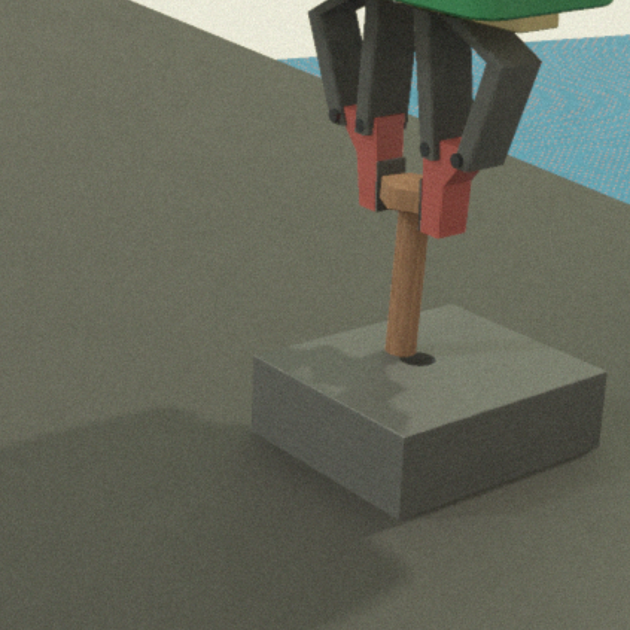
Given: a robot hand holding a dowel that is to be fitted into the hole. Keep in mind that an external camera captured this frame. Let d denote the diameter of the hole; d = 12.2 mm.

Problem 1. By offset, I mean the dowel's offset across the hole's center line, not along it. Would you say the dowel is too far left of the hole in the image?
Yes

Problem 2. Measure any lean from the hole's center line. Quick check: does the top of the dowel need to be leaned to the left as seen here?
Yes.

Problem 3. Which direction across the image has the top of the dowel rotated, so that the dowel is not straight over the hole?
Right

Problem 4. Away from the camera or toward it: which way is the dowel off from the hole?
away

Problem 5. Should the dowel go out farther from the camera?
No

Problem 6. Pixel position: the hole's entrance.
(417, 359)

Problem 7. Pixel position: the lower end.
(400, 350)

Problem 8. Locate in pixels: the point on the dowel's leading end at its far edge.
(400, 345)

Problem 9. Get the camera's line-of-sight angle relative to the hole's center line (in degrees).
68

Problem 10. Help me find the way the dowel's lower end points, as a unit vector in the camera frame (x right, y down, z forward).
[-0.08, 0.94, 0.32]

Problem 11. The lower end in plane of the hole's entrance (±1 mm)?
Yes

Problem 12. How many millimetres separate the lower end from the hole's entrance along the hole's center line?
0 mm

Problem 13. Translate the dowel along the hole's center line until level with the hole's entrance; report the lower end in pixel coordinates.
(400, 351)

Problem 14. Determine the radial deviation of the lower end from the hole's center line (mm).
8
